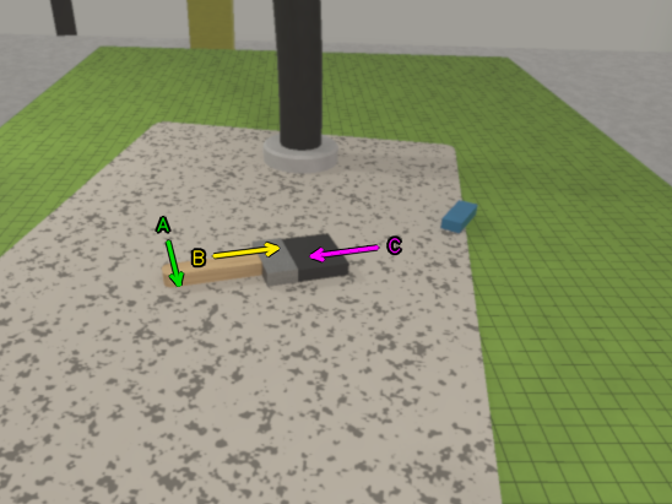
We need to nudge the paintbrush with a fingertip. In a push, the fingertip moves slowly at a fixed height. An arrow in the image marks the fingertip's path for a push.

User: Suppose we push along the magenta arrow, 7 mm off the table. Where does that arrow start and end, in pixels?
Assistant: From [376, 247] to [312, 256]

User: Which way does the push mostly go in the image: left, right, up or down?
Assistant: left

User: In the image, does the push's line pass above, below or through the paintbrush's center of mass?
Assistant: Through it

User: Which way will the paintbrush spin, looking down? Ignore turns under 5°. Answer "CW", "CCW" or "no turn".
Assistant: no turn
